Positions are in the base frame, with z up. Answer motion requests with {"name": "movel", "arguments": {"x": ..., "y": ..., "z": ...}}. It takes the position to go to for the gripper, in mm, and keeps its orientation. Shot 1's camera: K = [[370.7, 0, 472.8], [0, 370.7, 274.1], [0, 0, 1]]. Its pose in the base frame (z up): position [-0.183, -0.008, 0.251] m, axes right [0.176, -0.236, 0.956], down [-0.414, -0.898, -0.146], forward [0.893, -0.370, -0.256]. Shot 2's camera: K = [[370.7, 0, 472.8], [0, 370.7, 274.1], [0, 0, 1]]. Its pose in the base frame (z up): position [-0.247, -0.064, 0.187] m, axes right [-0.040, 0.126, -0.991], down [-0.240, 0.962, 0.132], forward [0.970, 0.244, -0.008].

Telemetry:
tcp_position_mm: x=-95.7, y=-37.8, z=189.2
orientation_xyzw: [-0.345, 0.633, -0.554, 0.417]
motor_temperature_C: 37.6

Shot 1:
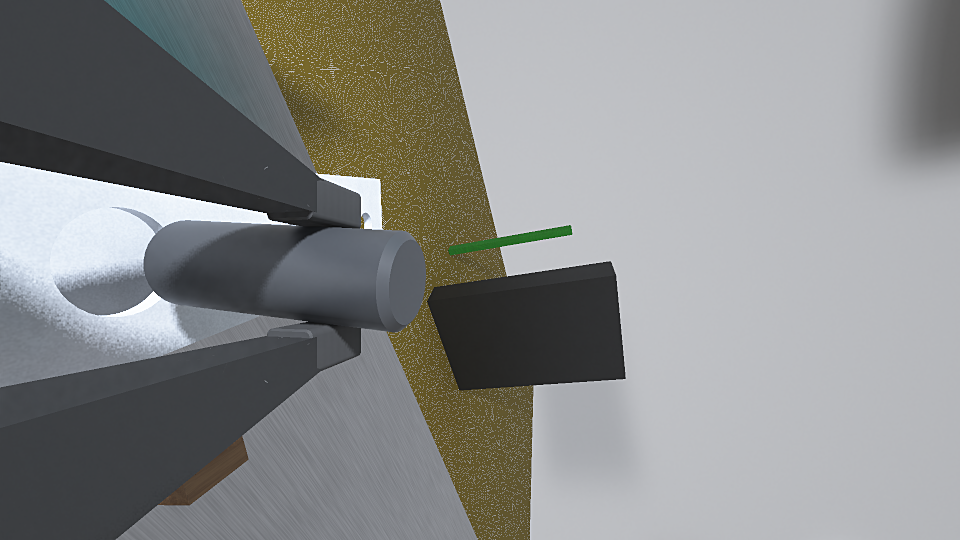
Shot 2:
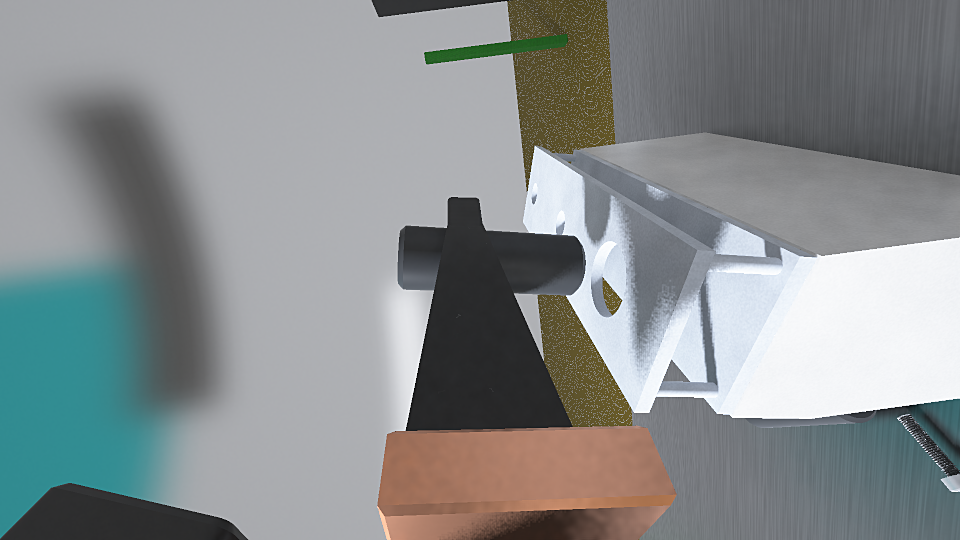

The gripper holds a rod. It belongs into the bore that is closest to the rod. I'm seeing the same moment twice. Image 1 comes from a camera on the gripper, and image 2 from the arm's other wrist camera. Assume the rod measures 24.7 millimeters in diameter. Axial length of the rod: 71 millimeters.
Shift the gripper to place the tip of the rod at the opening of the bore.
{"name": "movel", "arguments": {"x": -103.7, "y": -32.7, "z": 179.1}}
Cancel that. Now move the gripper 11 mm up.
{"name": "movel", "arguments": {"x": -95.7, "y": -37.8, "z": 200.2}}
